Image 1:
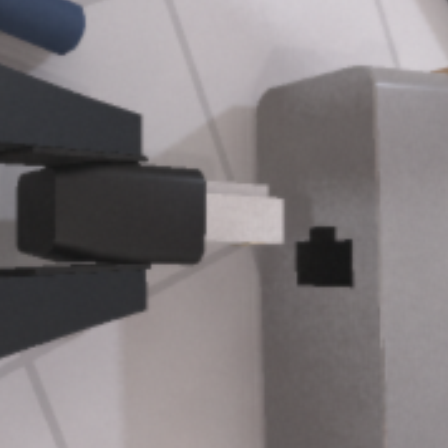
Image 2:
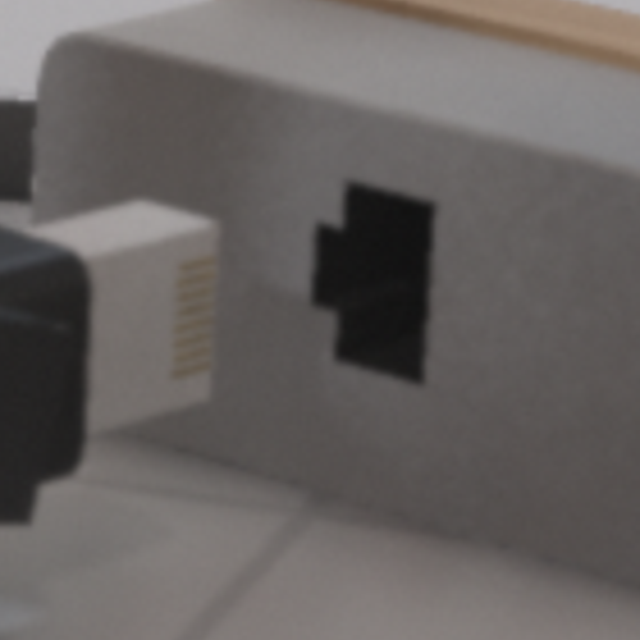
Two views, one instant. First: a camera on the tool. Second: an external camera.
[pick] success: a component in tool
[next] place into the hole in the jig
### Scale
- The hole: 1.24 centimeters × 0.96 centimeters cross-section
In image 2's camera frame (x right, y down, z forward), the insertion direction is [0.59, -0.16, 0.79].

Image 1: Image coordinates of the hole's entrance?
[323, 263]
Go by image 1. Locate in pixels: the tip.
[258, 222]
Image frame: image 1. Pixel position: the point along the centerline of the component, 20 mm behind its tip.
[148, 217]
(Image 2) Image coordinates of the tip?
[178, 298]
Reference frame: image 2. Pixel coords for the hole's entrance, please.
[384, 282]
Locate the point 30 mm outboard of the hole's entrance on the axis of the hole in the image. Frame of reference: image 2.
[86, 376]
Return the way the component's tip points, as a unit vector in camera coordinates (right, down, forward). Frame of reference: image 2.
[0.63, -0.15, 0.76]
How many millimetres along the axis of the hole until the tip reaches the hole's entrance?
13.0 mm
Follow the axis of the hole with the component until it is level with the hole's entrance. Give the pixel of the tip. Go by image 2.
[303, 260]
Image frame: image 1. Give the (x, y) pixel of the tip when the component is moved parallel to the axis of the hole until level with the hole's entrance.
[321, 221]
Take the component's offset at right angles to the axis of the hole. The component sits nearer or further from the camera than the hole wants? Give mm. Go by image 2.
Further, 6.0 mm.
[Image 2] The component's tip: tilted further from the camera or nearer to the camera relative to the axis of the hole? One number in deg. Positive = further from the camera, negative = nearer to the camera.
-3
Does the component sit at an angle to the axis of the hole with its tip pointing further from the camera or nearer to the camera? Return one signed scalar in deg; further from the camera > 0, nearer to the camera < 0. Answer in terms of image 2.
-3
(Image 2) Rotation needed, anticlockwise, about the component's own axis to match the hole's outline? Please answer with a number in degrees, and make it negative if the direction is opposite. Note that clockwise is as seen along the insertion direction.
0
